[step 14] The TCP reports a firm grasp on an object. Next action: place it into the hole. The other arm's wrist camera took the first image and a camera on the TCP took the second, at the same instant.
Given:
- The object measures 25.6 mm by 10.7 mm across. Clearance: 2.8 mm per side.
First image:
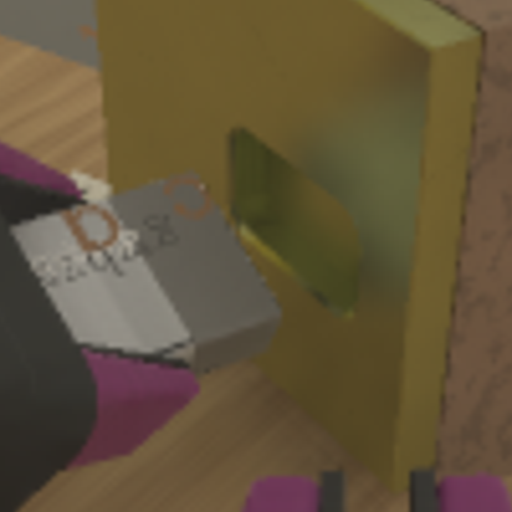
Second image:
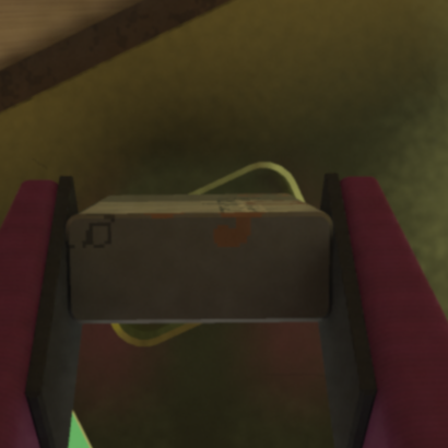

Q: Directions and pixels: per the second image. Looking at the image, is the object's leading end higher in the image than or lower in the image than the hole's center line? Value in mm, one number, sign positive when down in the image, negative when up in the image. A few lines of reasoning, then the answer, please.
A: Leading end at (199, 234), hole at (203, 255)
Gap along the axis ≈ 9.2 mm
Pushed straight in, it lands at (199, 228)
Its miss has a component of 27.7 px up in the image
Scale that way ≈ 6.91 px/mm
Offset = 27.7 / 6.91 = 4.0 mm
Answer: -4.0
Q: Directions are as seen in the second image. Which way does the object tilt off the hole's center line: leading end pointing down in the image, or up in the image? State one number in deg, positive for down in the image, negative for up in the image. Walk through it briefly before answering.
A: Leading end at (199, 234)
30 mm back along its center line: (199, 266)
If it were straight, that would be at (199, 266)
The difference has a component of 0.0 px up in the image
At about 10.18 px/mm, that's 0.0 / 10.18 = 0.0 mm
Its tail end leans asin(0.0 / 30) = 0° that way
Answer: 0
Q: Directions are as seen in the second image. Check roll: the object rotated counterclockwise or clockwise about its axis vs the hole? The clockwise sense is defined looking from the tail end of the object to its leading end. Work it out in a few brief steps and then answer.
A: Across its leading end, its midline runs from (105, 235) to (292, 233)
Matched to the hole, that would run from (115, 273) to (284, 194)
So it's rolled about 25° clockwise
Answer: Clockwise
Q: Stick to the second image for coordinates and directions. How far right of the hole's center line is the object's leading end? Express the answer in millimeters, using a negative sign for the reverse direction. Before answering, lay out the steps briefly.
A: Leading end at (199, 234), hole at (203, 255)
Gap along the axis ≈ 9.2 mm
Pushed straight in, it lands at (199, 228)
Its miss has a component of 4.1 px left
Scale that way ≈ 6.96 px/mm
Offset = 4.1 / 6.96 = 0.6 mm
Answer: -0.6
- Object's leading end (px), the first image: (231, 260)
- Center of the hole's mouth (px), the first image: (290, 222)
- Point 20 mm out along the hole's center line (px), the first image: (168, 263)
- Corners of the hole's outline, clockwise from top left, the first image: (230, 121), (358, 222), (352, 325), (231, 221)
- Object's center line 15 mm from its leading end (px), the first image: (138, 293)
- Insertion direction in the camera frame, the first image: [0.81, -0.40, 0.44]
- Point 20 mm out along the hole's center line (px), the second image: (204, 277)
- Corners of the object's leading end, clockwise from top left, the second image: (105, 198), (292, 196), (292, 270), (106, 272)
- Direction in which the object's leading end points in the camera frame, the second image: [0.01, -0.13, 0.99]
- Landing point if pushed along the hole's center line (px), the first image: (285, 242)
